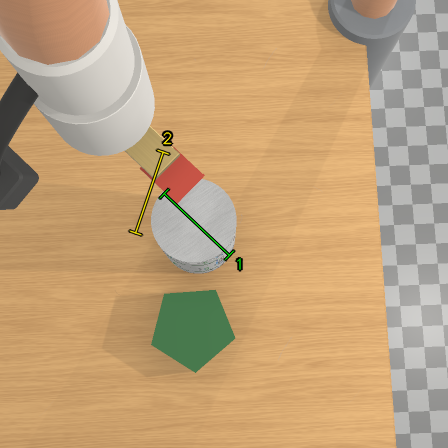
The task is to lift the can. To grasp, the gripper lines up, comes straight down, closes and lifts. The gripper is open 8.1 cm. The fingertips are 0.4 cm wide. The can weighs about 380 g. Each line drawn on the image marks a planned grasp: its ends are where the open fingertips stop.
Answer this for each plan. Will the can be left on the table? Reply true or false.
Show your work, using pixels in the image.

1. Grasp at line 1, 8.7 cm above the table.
Open fingertips: [164, 193] and [229, 255]
Way in: clear.
The fingers overlap it by 2.3 cm from their tips.
Width at the pads: 7.3 cm
Once gripped, the pads press on it head-on.
Weight: about 380 g
Center of mass: [196, 229], 0.2 cm horizontally from the middle of where it's gripped
The pads can hold that.
Answer: false
